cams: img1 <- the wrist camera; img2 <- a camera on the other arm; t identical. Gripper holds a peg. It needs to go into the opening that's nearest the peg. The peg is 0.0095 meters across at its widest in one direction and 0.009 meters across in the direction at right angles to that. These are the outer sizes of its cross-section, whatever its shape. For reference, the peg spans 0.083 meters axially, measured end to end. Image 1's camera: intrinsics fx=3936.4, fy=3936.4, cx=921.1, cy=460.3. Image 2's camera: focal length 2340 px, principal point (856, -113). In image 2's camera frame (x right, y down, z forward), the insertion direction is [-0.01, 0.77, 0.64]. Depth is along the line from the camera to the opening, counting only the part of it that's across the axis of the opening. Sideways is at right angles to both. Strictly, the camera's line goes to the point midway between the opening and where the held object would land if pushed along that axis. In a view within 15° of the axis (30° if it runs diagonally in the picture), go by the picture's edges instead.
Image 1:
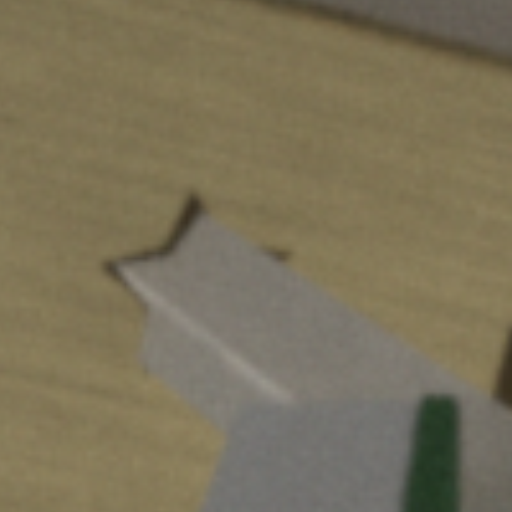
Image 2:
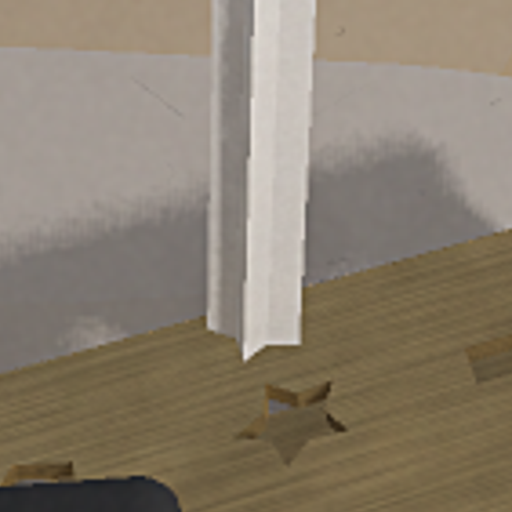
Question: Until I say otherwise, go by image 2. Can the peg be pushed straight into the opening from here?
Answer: Not yet. Swing the peg's rear end 10° left, pivoting on its tip. Twist it 9° counterclockwise, as seen from its rear end. Shift the peg 1.5 mm right and 1.2 mm closer to the camera. Then push it straight in.
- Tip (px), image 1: (194, 296)
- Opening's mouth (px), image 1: (198, 288)
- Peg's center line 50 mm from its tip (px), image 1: (434, 472)
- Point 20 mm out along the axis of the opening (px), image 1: (218, 336)
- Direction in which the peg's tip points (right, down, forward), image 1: [-0.39, -0.20, 0.90]
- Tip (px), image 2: (257, 326)
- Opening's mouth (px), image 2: (293, 419)
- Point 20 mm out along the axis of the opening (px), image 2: (266, 296)
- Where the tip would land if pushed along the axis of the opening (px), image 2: (277, 414)
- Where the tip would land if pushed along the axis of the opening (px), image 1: (181, 263)
